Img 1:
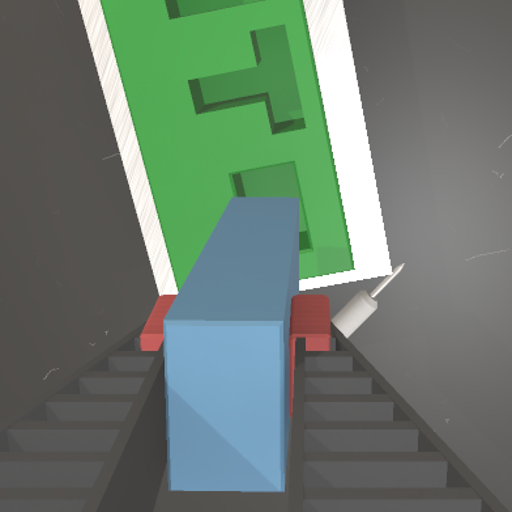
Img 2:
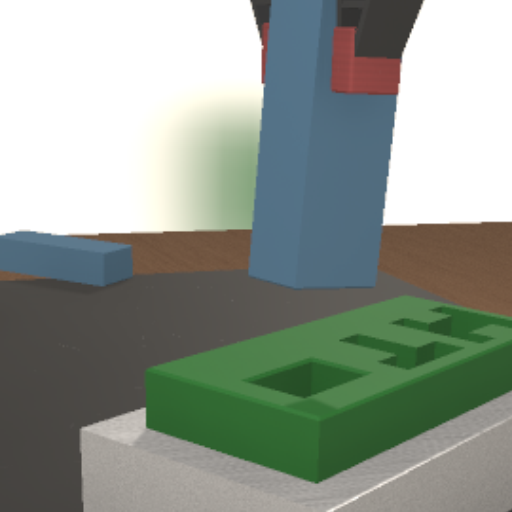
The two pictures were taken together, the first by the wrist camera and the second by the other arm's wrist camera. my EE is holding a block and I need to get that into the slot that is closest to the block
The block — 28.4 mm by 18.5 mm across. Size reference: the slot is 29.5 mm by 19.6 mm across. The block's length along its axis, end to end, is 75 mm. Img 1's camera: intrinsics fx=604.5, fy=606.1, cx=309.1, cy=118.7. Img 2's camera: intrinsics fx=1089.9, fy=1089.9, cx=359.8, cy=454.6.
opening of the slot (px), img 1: [271, 213]
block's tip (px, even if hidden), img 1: [266, 246]
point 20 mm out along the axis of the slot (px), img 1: [267, 238]
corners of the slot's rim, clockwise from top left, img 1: [231, 175], [292, 163], [310, 249], [251, 260]
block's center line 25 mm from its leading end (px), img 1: [257, 282]
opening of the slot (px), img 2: [308, 376]
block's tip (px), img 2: [312, 282]
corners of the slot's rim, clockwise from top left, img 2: [245, 380], [312, 358], [368, 372], [303, 396]
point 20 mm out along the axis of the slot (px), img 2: [311, 304]
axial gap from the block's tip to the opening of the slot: 25.6 mm
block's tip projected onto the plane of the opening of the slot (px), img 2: [308, 376]
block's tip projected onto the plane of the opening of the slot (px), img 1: [271, 212]
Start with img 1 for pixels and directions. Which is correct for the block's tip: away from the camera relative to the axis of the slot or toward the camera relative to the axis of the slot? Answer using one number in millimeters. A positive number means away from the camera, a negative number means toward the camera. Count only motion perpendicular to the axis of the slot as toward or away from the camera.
-0.2
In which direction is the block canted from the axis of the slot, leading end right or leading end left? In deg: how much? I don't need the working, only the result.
2° right
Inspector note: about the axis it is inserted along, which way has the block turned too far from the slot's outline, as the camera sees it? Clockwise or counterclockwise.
clockwise
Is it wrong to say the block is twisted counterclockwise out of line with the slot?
Yes
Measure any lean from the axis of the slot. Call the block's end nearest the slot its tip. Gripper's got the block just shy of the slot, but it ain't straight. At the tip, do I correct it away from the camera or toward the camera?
Toward
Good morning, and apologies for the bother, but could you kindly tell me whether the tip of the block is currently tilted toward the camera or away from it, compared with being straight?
Away
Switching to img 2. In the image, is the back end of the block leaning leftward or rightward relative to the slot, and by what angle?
Rightward, 3°
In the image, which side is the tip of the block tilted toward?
Left
